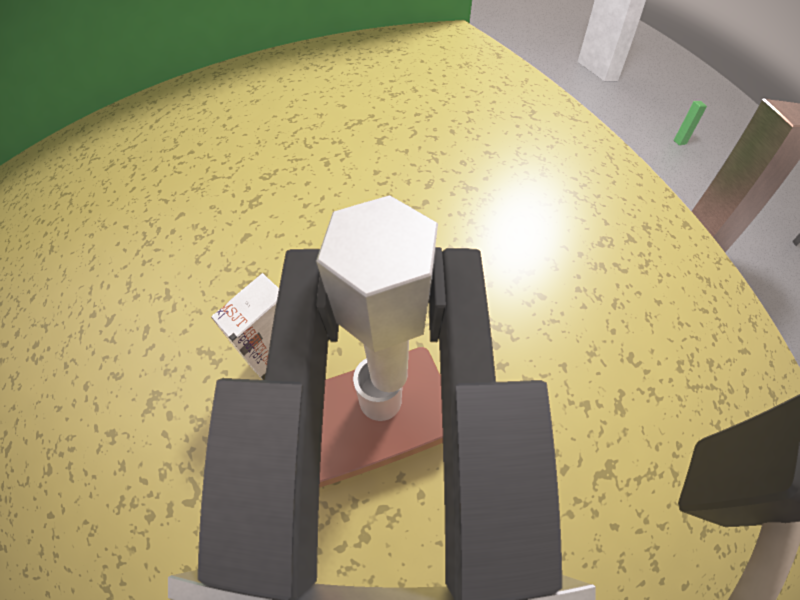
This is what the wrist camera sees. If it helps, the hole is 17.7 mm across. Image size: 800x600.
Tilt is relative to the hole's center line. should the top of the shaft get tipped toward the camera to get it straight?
no
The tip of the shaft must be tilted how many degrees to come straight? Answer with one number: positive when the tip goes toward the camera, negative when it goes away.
+2°
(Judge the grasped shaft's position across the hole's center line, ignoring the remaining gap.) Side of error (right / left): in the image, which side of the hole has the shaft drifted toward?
Right
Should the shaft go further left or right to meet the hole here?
left
